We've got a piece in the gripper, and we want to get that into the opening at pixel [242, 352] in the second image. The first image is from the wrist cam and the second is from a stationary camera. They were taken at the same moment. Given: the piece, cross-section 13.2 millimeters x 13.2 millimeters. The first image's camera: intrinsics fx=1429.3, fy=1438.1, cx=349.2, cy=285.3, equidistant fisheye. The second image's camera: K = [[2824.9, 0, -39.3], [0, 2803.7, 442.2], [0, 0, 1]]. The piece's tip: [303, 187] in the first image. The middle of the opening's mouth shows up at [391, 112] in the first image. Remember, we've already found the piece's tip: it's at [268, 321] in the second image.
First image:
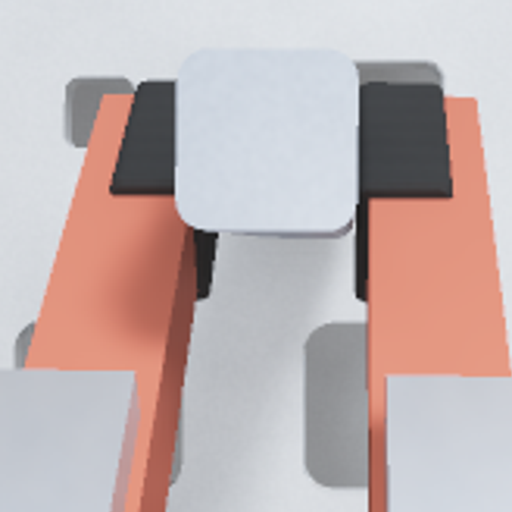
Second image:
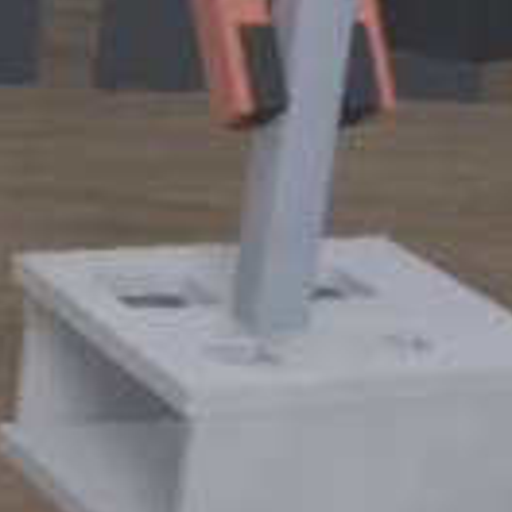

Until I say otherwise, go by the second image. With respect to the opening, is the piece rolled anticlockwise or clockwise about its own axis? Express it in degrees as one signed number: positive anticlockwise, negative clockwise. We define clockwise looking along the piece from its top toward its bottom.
-0.4

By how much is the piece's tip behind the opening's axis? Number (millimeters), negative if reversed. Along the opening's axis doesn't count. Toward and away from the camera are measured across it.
14.6

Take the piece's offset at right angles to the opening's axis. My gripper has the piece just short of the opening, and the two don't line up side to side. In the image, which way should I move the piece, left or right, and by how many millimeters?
Left, 4.5 mm

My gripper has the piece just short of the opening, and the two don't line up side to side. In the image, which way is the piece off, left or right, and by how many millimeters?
Right, 4.5 mm

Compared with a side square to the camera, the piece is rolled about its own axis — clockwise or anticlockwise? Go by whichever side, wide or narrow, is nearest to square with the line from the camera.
Anticlockwise
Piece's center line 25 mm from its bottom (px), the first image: [296, 178]
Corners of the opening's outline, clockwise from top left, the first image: [341, 61], [442, 62], [442, 164], [340, 163]
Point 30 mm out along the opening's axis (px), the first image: [401, 84]
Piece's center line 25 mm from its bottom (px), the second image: [284, 207]
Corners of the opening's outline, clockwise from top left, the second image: [197, 342], [255, 339], [287, 362], [228, 366]
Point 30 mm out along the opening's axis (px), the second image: [261, 213]
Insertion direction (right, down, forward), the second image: [-0.09, 0.92, 0.37]
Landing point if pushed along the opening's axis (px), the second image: [267, 332]
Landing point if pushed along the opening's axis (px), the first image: [304, 188]

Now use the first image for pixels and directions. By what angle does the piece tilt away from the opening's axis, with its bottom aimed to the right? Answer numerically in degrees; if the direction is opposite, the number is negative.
0.4
